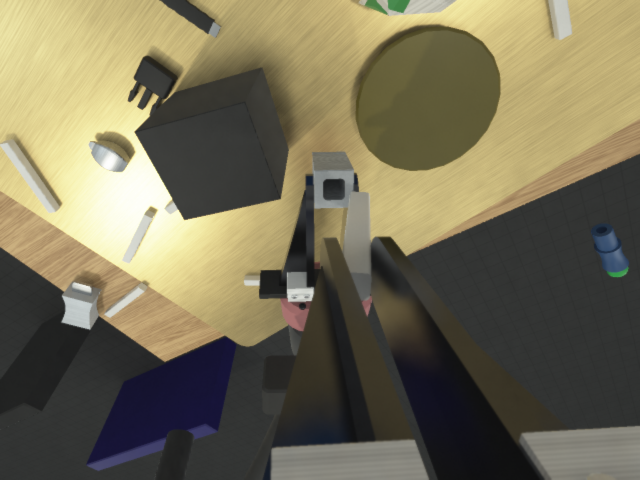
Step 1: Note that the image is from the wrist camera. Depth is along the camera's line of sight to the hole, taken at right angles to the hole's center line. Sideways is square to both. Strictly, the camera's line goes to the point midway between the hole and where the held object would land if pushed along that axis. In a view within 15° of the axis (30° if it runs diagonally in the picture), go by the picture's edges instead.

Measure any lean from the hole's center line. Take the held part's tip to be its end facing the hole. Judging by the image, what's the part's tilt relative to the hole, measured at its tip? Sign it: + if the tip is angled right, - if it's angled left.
8°

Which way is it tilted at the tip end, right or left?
right

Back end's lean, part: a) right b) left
b

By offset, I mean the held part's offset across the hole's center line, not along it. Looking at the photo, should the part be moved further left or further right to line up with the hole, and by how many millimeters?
Further left, 9 mm

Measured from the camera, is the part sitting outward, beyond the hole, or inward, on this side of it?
Outward

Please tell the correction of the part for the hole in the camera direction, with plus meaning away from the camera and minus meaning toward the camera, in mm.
-9 mm

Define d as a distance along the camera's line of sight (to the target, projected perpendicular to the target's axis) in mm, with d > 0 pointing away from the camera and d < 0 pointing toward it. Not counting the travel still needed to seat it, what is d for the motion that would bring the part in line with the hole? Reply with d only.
-9
